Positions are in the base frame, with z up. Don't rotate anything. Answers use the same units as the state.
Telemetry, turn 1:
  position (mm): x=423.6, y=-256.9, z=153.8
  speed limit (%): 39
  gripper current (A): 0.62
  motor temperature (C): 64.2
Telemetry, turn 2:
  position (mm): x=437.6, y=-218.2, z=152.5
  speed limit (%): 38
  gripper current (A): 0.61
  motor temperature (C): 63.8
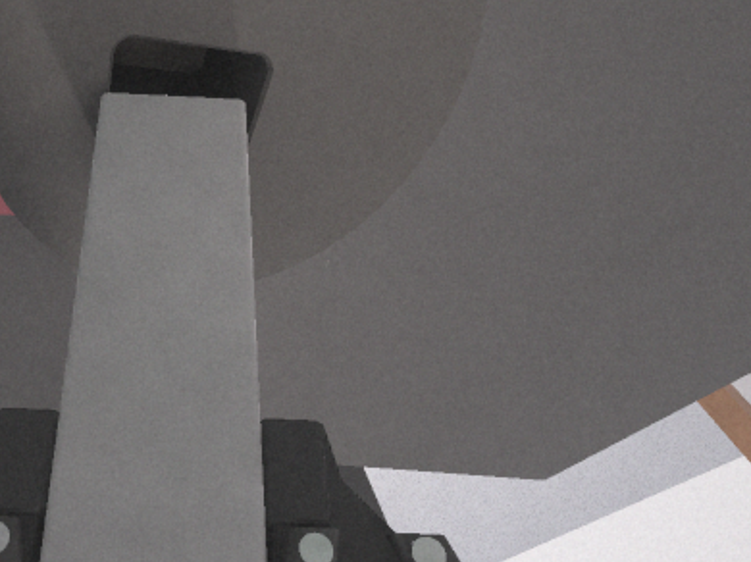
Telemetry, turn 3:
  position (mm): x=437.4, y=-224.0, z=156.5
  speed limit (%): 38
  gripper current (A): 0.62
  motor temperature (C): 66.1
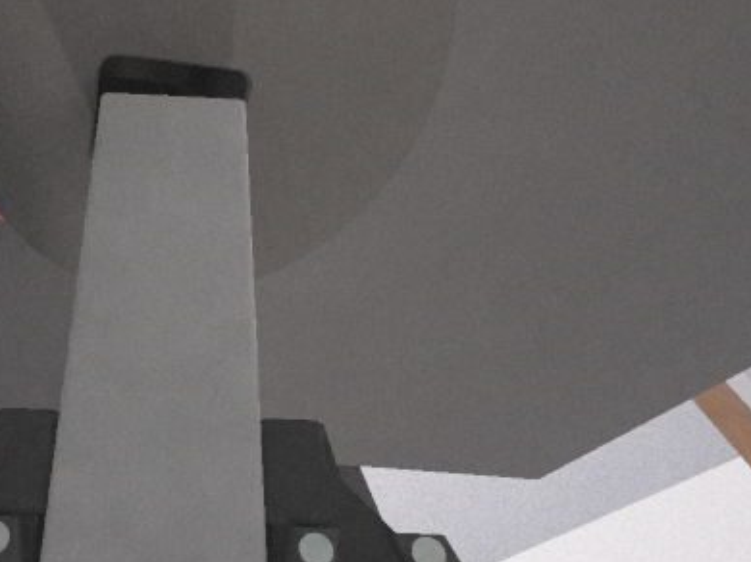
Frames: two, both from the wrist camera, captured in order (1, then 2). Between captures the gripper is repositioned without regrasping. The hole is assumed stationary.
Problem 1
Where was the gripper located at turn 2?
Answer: x=437.6, y=-218.2, z=152.5
